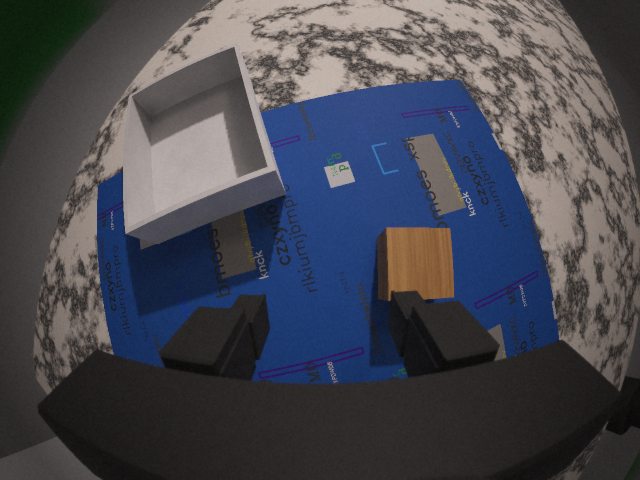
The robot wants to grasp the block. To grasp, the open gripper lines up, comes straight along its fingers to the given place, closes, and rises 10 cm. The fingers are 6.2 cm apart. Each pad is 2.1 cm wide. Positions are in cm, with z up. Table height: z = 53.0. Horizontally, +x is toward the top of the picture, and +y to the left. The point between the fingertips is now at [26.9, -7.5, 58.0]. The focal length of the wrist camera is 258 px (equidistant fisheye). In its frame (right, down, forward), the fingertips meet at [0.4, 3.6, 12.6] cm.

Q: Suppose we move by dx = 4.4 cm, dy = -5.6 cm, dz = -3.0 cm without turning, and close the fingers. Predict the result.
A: It's held firmly, and lifts cleanly.
